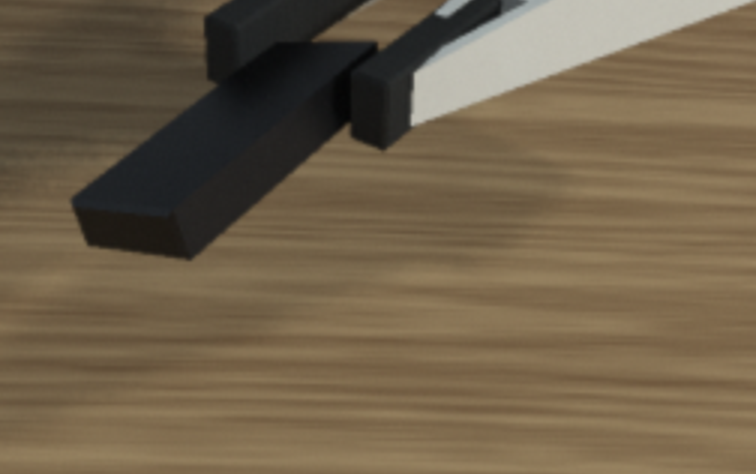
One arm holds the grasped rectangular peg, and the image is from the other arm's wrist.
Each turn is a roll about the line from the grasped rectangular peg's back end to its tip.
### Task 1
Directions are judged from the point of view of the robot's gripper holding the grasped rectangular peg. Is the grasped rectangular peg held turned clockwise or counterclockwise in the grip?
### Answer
clockwise
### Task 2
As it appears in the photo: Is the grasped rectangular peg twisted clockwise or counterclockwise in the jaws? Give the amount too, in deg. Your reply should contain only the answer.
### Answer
counterclockwise, 17 degrees
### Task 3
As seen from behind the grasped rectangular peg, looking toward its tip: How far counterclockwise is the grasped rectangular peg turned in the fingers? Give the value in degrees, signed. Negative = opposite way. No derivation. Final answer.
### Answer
-17
